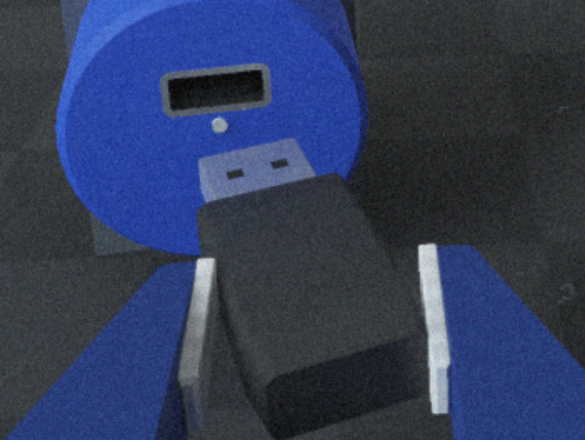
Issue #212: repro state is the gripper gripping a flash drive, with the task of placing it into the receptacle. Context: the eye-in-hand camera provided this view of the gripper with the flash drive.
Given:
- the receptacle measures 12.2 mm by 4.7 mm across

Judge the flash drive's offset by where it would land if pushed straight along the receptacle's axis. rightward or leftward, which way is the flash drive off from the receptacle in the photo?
rightward

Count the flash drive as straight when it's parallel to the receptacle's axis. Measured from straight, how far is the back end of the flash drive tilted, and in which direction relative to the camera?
5°, toward the camera

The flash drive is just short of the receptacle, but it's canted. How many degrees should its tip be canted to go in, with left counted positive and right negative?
-11°

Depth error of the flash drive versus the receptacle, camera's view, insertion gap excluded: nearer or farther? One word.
farther

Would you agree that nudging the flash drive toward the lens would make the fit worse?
No
